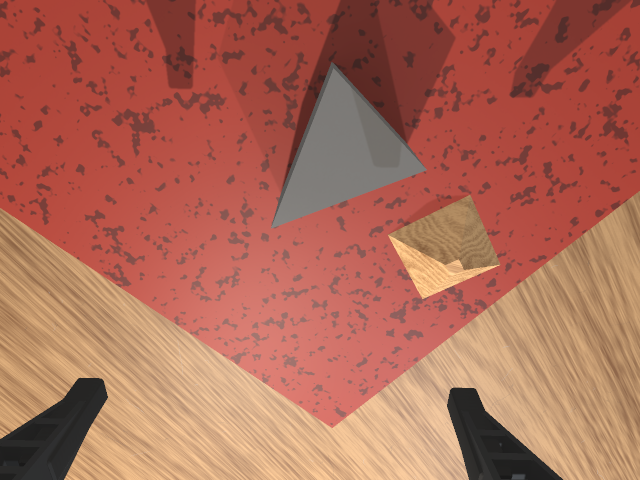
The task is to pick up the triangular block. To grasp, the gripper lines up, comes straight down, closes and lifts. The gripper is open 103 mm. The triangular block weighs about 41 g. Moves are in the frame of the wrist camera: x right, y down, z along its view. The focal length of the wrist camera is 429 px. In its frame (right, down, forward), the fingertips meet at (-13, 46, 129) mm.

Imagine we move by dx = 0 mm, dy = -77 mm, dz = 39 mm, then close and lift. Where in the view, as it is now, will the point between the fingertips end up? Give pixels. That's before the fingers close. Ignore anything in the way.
(288, 161)

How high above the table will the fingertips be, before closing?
12 mm

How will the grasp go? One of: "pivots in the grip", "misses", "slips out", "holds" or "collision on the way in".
holds

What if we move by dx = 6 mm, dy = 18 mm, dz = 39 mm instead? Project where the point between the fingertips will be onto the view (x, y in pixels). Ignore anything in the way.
(302, 401)

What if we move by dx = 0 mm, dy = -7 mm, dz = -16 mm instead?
(271, 389)

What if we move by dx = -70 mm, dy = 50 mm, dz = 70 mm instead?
(141, 446)
